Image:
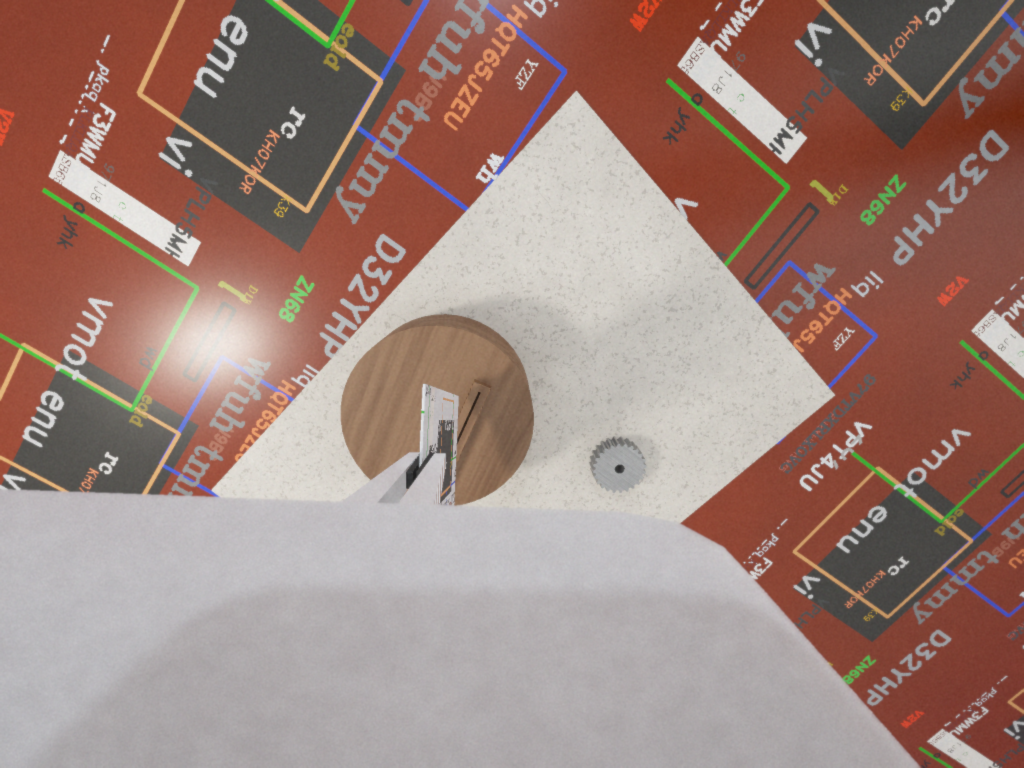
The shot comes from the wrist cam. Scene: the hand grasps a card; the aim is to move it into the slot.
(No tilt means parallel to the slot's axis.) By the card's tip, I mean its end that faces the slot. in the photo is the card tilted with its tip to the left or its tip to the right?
right
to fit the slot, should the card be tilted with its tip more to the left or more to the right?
left
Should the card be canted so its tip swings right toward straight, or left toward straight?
Left
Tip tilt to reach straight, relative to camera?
19° toward the camera.
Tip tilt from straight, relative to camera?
19° away from the camera.
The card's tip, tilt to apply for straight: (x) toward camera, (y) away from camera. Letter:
x
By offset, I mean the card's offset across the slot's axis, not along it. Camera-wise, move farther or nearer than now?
Nearer
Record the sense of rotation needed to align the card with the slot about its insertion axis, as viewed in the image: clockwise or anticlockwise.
clockwise
